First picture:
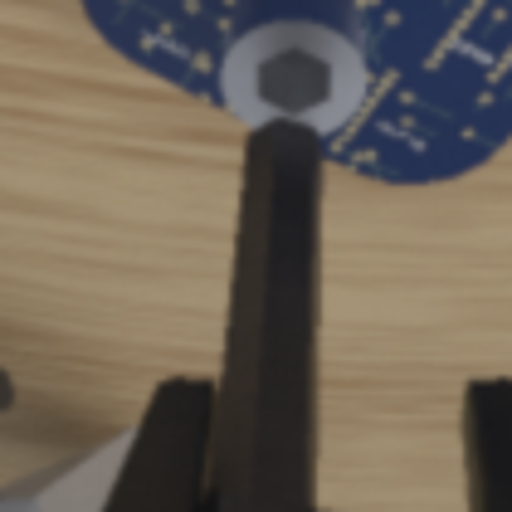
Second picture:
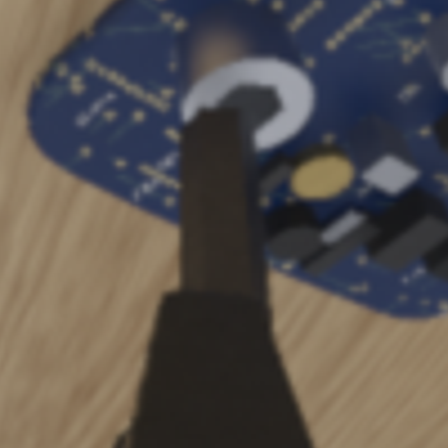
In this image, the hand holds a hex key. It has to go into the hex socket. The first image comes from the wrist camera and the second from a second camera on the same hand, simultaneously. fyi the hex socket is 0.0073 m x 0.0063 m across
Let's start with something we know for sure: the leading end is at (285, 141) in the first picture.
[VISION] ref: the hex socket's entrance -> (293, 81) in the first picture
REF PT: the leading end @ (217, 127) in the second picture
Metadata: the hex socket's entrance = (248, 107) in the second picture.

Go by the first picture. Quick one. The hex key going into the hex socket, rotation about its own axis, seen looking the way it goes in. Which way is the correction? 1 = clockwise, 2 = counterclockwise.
1
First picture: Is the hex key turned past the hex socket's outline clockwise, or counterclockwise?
counterclockwise
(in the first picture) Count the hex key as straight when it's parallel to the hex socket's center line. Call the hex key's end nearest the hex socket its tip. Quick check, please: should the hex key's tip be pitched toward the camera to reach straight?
No
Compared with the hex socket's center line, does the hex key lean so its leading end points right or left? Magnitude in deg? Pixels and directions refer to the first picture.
Right, 1°
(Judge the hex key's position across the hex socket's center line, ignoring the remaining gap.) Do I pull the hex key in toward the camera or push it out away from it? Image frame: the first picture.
Pull it in toward the camera, 3.8 mm.
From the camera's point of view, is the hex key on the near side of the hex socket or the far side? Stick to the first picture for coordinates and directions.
The far side.
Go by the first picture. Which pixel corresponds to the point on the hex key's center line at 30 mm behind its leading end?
(267, 436)
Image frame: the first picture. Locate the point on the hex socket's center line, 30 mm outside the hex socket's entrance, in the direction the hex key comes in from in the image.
(287, 326)
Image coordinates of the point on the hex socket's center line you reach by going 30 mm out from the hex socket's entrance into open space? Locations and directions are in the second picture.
(315, 367)
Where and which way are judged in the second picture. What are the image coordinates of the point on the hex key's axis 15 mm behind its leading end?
(223, 248)
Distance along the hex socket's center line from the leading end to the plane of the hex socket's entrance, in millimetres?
3.7 mm
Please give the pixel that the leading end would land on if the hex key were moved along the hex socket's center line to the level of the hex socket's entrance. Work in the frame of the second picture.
(211, 100)
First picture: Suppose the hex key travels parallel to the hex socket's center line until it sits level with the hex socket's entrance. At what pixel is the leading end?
(286, 117)
